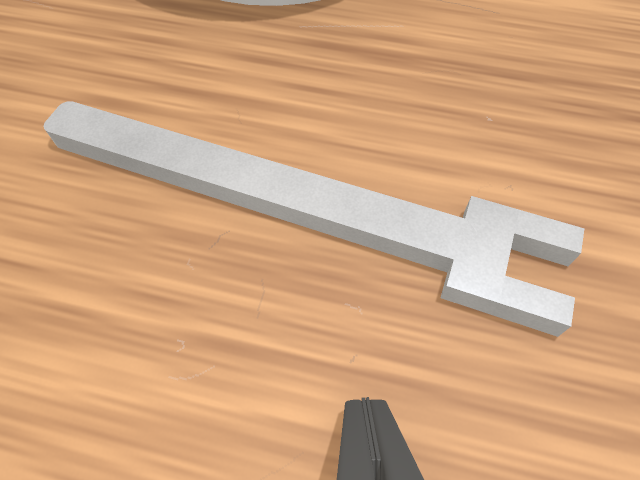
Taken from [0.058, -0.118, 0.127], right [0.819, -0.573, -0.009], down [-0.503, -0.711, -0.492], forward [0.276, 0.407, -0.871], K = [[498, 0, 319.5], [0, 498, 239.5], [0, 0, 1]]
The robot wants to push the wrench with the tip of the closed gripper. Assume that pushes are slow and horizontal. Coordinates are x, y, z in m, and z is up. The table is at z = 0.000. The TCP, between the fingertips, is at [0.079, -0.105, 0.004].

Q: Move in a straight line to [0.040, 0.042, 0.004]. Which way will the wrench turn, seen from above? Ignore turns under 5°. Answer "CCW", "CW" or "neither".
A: neither

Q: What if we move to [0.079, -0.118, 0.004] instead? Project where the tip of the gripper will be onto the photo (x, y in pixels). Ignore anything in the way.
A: [399, 456]
